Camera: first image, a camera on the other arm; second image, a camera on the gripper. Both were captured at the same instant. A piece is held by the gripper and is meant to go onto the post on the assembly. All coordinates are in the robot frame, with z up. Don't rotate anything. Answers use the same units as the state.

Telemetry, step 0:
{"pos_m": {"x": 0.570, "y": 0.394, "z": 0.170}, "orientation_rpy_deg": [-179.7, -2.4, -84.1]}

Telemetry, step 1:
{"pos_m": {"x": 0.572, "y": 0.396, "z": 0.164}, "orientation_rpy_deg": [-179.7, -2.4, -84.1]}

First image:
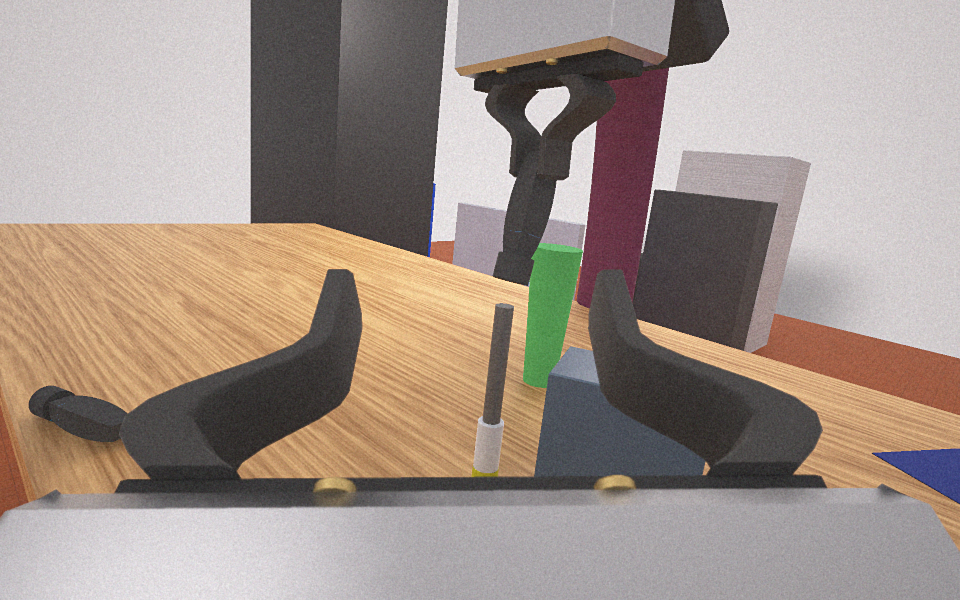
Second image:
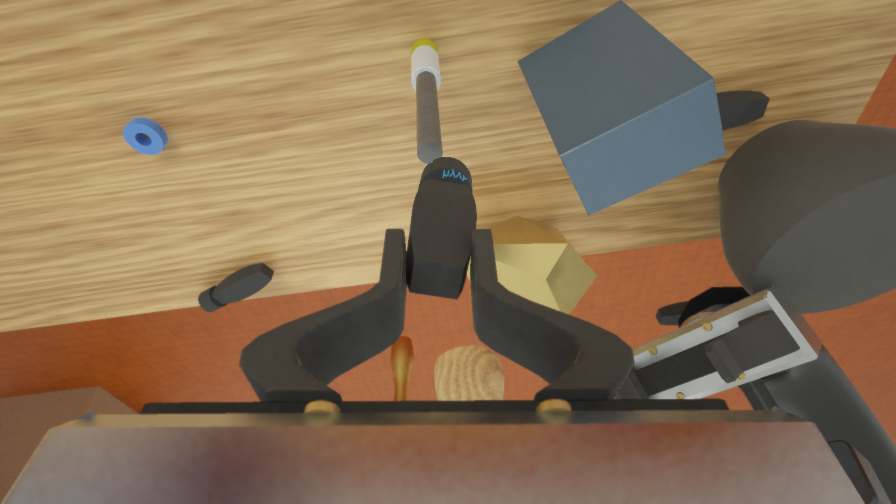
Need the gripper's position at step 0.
{"x": 0.570, "y": 0.394, "z": 0.170}
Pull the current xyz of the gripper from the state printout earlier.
{"x": 0.572, "y": 0.396, "z": 0.164}
